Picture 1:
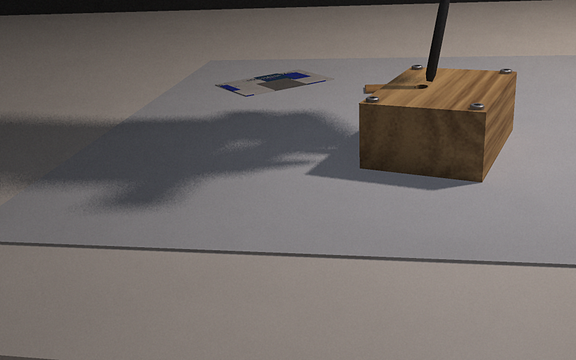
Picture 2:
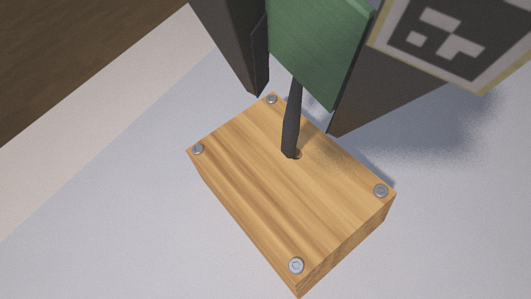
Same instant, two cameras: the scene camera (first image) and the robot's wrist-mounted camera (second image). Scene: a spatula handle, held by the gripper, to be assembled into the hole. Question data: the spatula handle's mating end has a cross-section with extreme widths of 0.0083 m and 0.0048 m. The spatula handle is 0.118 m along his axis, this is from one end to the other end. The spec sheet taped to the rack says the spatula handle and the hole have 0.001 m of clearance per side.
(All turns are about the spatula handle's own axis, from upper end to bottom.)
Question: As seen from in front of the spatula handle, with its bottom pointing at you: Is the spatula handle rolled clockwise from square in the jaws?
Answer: no

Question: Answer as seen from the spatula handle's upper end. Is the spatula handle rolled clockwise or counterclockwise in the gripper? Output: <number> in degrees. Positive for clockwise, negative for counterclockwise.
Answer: +20
